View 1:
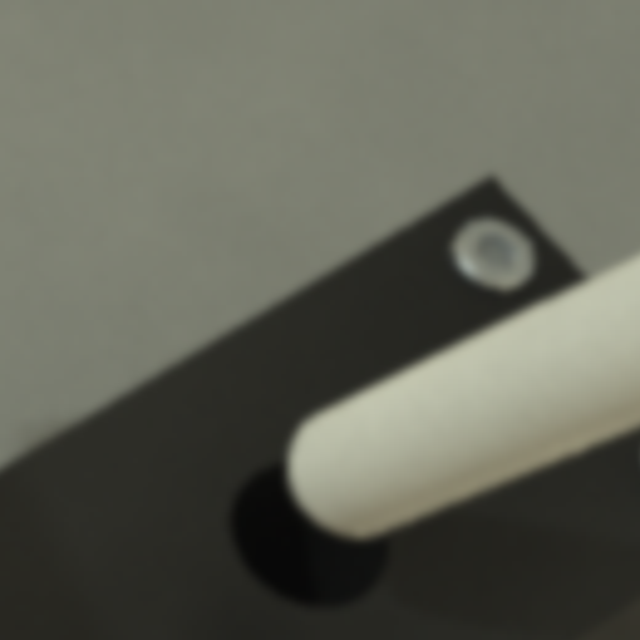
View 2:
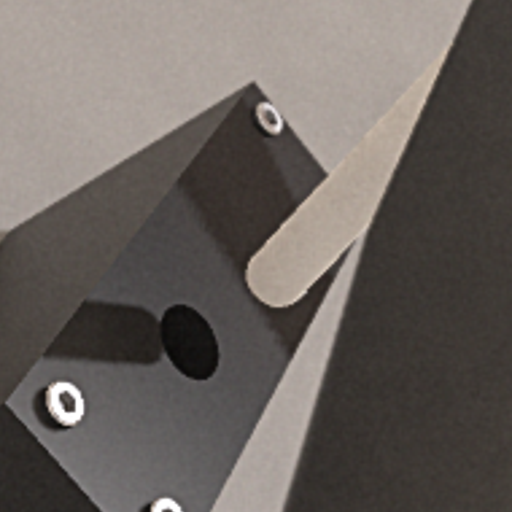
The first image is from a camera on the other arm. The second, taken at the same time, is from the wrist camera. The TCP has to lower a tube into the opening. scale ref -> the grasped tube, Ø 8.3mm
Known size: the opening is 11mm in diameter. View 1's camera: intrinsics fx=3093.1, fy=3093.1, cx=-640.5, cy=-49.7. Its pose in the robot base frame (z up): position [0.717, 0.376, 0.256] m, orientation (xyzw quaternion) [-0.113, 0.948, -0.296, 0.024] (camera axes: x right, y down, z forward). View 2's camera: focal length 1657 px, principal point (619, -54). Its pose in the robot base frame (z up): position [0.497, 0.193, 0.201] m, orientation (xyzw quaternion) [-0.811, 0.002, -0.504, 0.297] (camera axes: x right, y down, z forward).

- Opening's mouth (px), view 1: (308, 534)
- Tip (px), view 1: (342, 476)
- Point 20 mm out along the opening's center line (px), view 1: (394, 406)
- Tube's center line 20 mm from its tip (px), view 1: (509, 400)
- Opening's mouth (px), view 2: (190, 342)
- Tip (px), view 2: (270, 283)
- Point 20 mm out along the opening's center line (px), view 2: (301, 280)
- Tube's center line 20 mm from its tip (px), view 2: (353, 195)
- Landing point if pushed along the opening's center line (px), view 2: (194, 326)
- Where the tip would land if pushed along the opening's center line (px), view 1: (285, 561)
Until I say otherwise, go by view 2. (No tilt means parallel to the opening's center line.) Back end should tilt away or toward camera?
away
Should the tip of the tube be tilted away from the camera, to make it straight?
No
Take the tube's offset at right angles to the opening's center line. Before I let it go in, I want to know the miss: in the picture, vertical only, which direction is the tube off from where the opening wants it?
Up
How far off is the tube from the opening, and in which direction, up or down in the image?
2 mm up
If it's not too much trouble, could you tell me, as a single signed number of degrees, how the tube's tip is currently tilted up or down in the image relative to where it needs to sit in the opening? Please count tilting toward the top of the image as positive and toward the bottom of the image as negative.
-13.5°
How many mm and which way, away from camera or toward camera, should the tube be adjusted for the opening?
2 mm toward the camera.
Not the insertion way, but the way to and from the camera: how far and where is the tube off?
2 mm too far from the camera
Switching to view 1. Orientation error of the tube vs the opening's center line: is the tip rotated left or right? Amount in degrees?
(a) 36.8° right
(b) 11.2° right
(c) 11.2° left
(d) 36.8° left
c
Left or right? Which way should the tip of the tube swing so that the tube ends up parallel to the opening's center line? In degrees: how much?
11.2° right
